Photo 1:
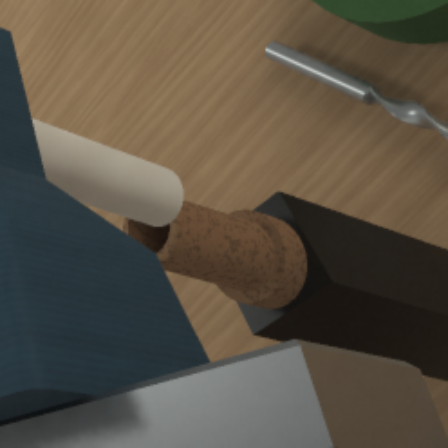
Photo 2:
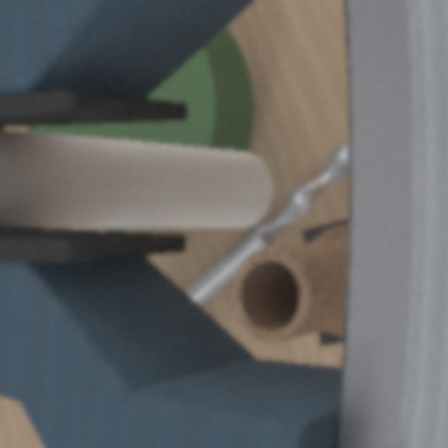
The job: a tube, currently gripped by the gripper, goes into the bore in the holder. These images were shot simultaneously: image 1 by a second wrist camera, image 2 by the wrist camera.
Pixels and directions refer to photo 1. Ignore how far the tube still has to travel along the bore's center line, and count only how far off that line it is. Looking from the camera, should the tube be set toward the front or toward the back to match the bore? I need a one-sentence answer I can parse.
It should be set toward the back.
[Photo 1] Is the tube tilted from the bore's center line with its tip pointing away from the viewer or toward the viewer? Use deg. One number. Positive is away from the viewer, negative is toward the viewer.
1.9
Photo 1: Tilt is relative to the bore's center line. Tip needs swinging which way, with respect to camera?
Toward the camera.
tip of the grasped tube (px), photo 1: x=159, y=196
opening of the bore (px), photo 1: x=148, y=227
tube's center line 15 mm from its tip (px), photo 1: x=88, y=172
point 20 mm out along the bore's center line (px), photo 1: x=59, y=201
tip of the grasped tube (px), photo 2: x=241, y=189
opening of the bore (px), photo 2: x=269, y=295
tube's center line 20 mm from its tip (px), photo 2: x=147, y=185
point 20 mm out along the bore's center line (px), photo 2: x=188, y=310
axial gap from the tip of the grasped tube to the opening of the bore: 13 mm
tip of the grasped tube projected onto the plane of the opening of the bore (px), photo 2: x=290, y=188
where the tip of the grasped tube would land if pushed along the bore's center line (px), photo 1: x=217, y=215
